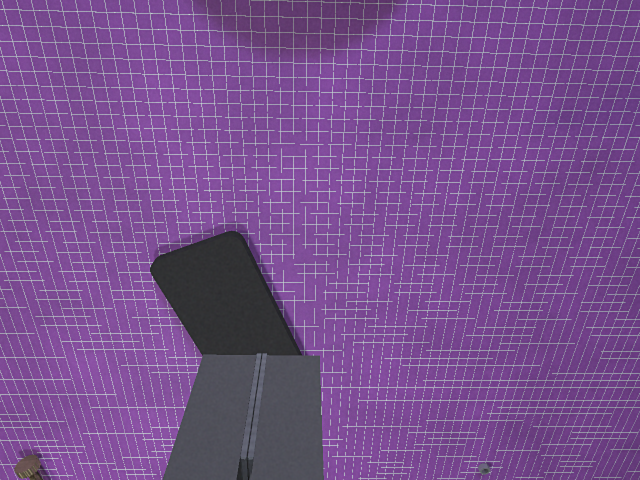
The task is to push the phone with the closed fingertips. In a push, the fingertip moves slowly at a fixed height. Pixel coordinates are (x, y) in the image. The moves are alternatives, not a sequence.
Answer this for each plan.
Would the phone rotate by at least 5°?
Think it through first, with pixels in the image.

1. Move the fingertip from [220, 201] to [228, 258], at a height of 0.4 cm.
Center of mass: [236, 325]
Looking along the push, its line passes 0.1 cm left of the center of mass.
That leaves almost no lever to turn it.
Answer: No

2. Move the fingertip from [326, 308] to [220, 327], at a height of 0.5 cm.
Center of mass: [236, 325]
Looking along the push, its line passes 0.1 cm right of the center of mass.
That leaves almost no lever to turn it.
Answer: No

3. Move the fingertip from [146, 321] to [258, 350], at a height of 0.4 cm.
Center of mass: [236, 325]
Looking along the push, its line passes 1.9 cm right of the center of mass.
Pushing on the right turns it counterclockwise.
Answer: Yes

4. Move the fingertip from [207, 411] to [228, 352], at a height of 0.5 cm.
Center of mass: [236, 325]
Looking along the push, its line passes 0.1 cm right of the center of mass.
The fingertip meets that side 49° from head-on, so it slides along it, and the force ends up right of the center of mass.
That turns it counterclockwise.
Answer: Yes

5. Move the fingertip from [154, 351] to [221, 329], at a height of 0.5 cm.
Center of mass: [236, 325]
Looking along the push, its line passes 0.1 cm left of the center of mass.
That leaves almost no lever to turn it.
Answer: No

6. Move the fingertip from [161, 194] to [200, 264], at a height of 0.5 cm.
Center of mass: [236, 325]
Looking along the push, its line passes 0.1 cm right of the center of mass.
That leaves almost no lever to turn it.
Answer: No
